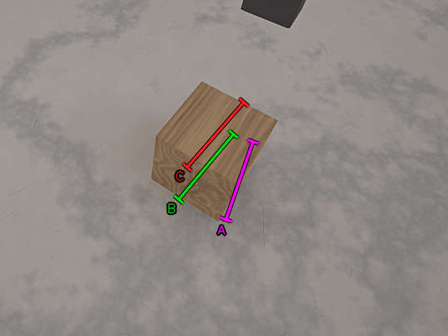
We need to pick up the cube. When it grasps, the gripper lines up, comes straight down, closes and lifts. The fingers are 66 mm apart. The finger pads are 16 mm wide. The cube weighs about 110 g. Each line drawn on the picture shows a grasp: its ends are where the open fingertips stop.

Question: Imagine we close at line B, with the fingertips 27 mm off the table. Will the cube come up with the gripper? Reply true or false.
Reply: false
